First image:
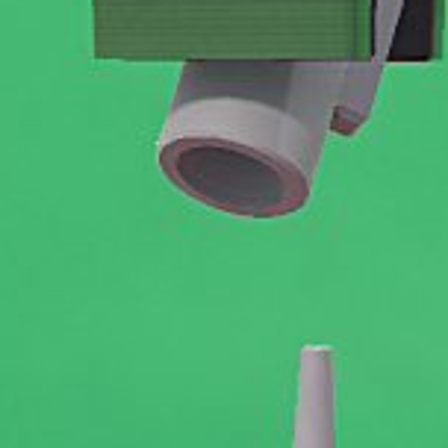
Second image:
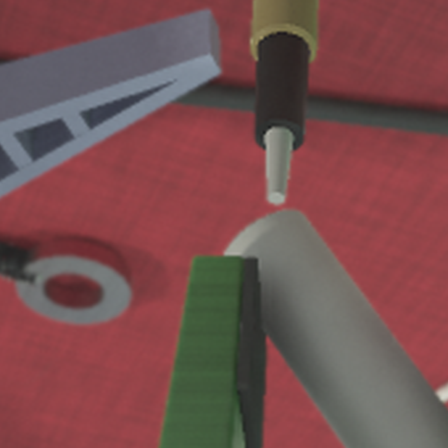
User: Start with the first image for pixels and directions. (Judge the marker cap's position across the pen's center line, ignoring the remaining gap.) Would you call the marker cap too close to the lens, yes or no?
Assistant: No
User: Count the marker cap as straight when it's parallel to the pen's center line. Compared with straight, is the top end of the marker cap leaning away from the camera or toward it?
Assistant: Away
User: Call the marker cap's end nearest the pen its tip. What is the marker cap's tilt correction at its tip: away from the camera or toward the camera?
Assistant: The tip needs 31° away from the camera.
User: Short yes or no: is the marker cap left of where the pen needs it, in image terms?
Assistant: Yes
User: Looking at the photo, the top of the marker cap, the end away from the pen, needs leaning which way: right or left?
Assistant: left
